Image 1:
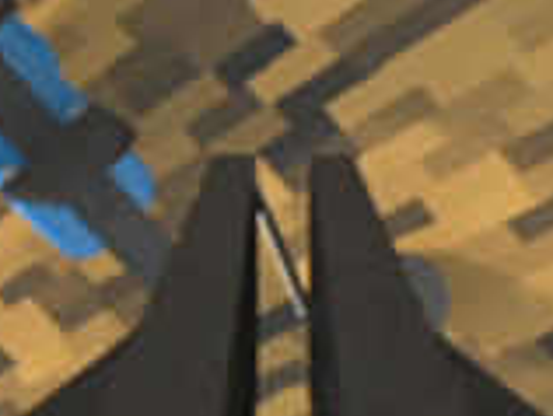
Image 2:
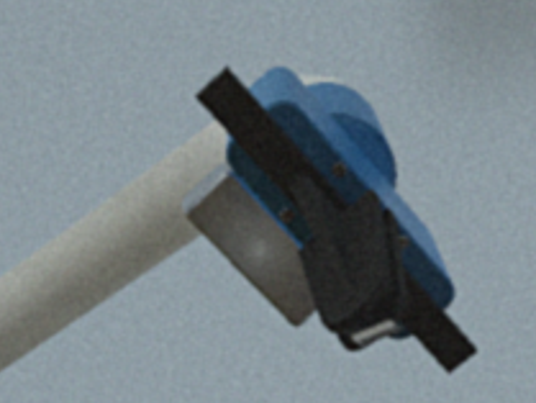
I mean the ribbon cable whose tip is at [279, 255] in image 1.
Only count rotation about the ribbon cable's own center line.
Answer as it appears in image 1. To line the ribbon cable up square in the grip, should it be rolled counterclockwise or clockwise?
clockwise
